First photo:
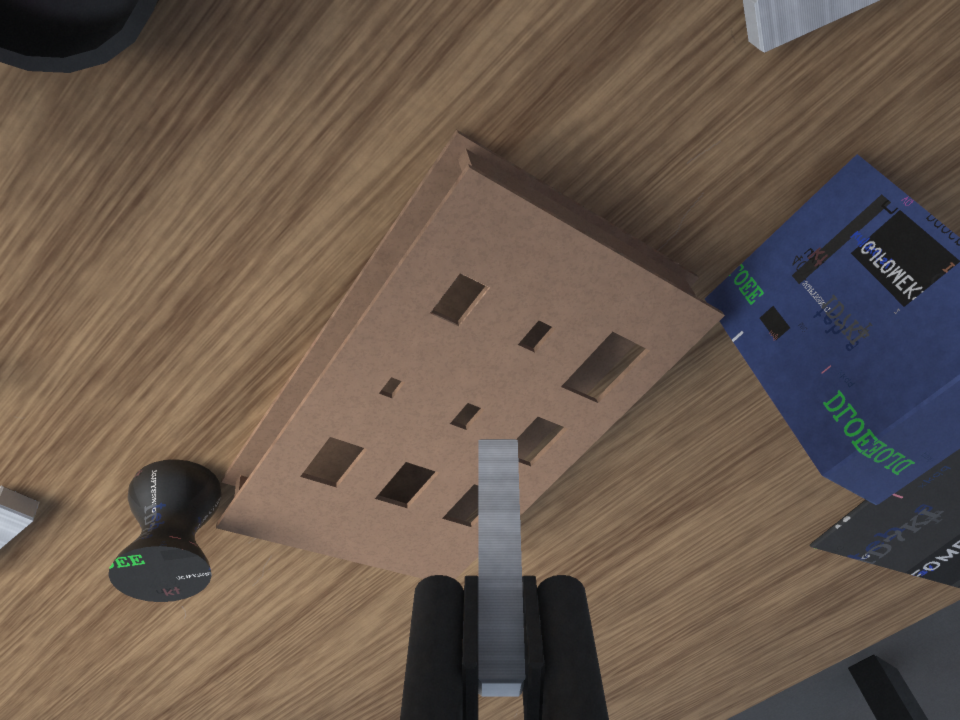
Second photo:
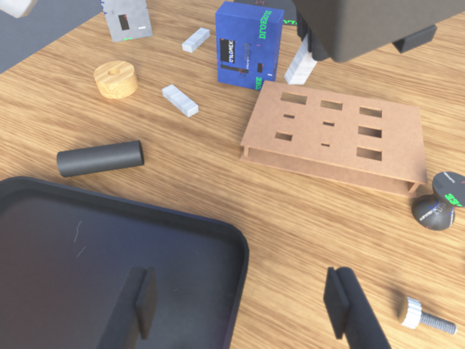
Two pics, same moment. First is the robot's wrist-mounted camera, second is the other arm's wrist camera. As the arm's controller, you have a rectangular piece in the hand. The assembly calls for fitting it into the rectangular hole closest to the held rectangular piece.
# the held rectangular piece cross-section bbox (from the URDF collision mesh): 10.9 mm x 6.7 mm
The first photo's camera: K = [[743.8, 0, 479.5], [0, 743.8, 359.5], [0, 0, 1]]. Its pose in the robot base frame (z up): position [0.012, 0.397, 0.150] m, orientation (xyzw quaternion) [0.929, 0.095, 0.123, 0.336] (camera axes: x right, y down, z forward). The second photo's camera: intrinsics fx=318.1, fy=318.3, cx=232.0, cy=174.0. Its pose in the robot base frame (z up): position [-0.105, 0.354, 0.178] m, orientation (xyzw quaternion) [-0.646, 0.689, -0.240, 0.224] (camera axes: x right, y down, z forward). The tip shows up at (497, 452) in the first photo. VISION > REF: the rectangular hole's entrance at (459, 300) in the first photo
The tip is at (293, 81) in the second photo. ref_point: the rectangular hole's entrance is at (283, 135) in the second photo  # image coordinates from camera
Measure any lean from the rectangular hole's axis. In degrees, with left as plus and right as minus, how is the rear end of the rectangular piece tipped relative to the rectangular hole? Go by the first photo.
+11.6°
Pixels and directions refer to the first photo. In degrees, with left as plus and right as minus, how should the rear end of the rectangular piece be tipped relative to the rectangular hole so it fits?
-11.6°
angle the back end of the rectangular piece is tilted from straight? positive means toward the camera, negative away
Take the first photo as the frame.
-13.0°
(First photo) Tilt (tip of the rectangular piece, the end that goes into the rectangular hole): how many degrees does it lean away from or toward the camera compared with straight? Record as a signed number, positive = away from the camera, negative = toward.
-13.0°
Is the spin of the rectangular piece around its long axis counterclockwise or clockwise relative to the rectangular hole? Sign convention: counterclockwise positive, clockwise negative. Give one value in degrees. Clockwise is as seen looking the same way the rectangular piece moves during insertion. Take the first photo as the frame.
36.4
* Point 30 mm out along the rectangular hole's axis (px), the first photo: (482, 392)
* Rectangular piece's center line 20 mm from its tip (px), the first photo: (499, 562)
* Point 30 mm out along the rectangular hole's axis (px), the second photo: (289, 102)
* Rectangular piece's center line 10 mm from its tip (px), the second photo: (301, 67)
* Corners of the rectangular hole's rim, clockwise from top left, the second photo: (276, 130), (292, 133), (291, 141), (274, 137)
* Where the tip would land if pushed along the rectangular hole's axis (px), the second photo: (283, 135)
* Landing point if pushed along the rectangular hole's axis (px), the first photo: (460, 300)
